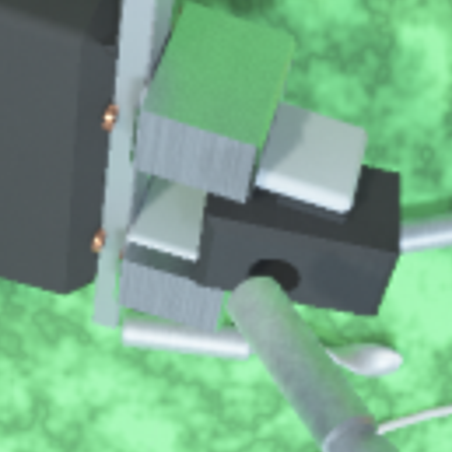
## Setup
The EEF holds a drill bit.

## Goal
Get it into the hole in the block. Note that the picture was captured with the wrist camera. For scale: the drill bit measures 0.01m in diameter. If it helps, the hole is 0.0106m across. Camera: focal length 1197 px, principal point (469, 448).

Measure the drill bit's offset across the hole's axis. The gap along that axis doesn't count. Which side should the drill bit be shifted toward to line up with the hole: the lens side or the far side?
the far side
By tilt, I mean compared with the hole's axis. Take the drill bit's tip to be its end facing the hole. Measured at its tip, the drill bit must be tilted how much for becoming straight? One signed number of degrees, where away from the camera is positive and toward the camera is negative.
-8°
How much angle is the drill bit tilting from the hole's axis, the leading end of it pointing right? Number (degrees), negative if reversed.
-30
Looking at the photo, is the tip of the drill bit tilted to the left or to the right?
To the left.
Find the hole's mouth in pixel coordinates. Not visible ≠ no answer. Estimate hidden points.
(273, 276)
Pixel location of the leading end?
(250, 296)
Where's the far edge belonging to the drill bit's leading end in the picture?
(250, 313)
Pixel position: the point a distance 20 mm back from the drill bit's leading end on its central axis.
(305, 373)
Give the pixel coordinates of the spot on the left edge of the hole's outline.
(247, 273)
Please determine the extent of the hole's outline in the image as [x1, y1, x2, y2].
[247, 258, 300, 294]
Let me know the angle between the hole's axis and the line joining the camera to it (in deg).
48
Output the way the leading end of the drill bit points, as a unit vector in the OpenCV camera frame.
[-0.53, -0.69, 0.49]
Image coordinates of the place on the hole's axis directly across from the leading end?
(265, 382)
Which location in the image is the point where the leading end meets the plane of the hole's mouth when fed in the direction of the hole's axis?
(261, 186)
